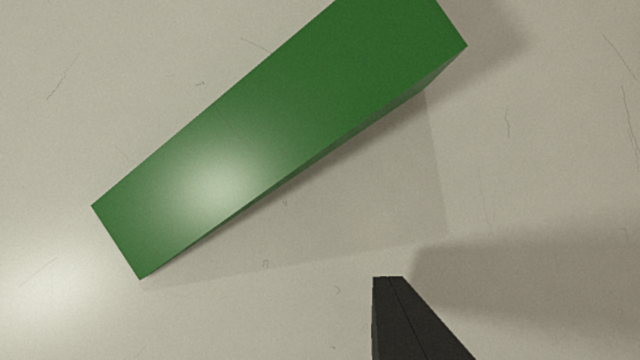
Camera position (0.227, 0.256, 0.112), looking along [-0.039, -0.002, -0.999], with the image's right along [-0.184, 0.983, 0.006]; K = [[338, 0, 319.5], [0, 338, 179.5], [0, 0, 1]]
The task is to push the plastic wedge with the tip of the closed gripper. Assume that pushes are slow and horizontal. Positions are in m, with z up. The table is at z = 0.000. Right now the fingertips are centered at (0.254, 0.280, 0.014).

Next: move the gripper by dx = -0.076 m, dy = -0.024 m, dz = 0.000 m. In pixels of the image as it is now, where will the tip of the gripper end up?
(351, 30)

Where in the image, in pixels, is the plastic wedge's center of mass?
(298, 112)

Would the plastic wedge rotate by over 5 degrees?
Yes.
